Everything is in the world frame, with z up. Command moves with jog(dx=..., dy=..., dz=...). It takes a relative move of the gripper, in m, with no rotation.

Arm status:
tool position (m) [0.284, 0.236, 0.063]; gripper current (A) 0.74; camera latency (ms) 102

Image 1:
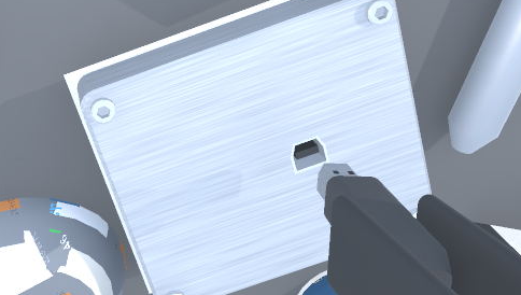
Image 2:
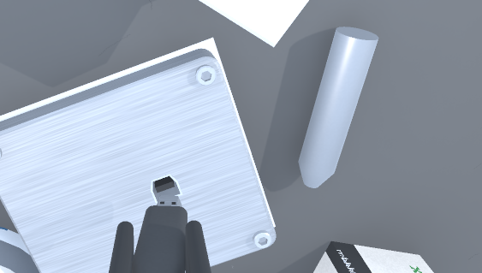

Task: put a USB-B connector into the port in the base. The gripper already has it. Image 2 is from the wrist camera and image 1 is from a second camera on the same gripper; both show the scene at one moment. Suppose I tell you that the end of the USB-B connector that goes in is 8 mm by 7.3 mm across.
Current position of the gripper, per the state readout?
[0.284, 0.236, 0.063]
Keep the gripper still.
jog(dx=0.000, dy=0.000, dz=0.000)
